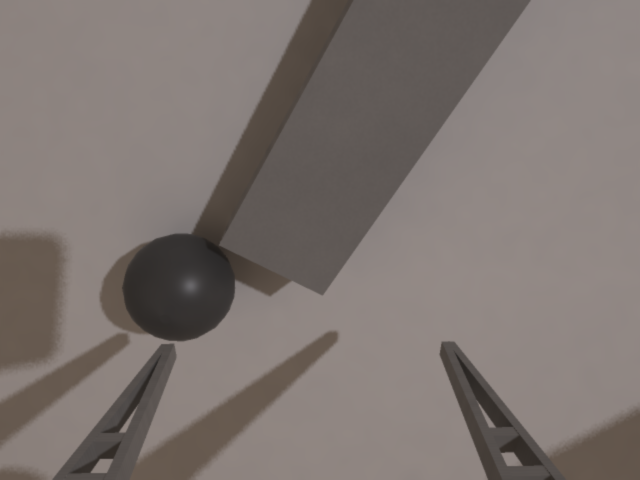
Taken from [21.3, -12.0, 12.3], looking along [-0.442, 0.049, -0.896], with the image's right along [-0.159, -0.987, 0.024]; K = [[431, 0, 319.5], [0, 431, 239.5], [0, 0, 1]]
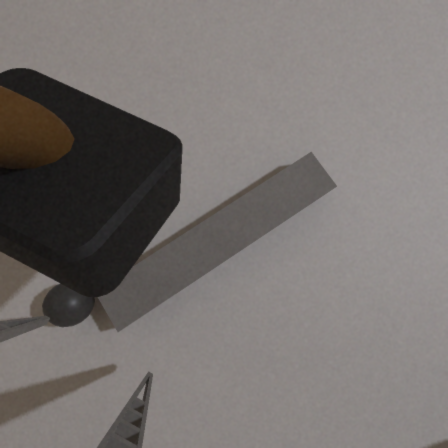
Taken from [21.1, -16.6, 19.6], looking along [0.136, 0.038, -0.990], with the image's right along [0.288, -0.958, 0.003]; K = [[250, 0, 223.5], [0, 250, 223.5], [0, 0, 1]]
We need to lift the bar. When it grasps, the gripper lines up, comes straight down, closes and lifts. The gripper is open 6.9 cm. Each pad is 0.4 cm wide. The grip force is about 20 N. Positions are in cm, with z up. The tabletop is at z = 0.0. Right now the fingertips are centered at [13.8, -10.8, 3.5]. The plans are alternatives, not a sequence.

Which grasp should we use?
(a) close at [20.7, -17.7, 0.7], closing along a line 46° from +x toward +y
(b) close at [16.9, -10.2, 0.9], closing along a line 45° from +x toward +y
(b)

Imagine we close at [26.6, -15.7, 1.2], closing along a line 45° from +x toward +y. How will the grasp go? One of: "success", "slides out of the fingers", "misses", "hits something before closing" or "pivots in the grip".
hits something before closing

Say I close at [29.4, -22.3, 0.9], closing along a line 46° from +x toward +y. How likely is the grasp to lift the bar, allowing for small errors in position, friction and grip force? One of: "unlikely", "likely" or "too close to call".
unlikely

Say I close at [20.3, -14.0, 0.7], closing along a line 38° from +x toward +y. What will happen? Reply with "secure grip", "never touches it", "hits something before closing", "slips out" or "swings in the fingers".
secure grip

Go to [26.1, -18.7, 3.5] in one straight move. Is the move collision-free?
Yes

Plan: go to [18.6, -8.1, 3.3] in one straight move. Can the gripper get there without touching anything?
Yes
